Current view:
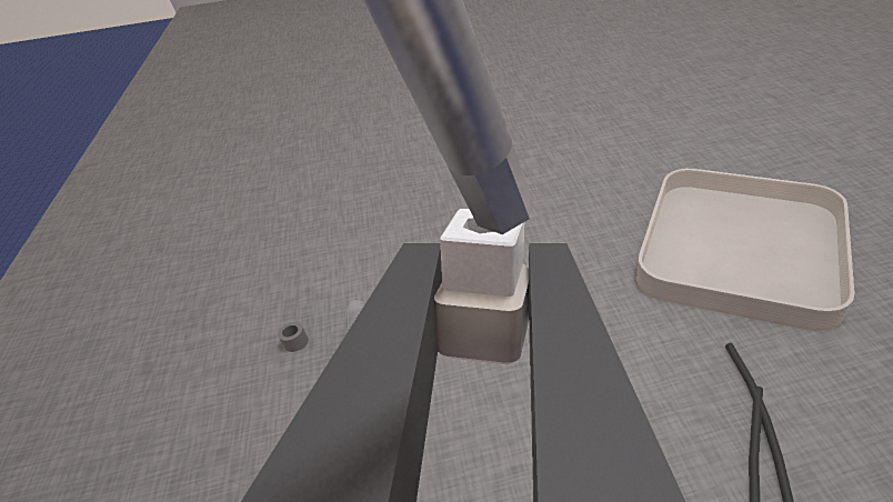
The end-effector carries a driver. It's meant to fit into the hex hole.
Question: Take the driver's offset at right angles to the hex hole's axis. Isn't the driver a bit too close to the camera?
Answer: Yes
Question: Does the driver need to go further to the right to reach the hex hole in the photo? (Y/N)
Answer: N
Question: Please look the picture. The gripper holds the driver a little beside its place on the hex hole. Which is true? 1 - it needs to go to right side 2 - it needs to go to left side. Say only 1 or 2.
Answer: 2
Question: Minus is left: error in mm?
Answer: 2.9 mm
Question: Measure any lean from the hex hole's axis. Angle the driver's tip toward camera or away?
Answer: toward
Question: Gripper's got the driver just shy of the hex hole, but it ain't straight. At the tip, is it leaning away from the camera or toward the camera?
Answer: Away
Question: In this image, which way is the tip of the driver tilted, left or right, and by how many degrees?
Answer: Right, 17 degrees
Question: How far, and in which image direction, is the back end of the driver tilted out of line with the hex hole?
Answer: 17° to the left
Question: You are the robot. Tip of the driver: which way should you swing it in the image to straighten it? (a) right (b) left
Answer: b
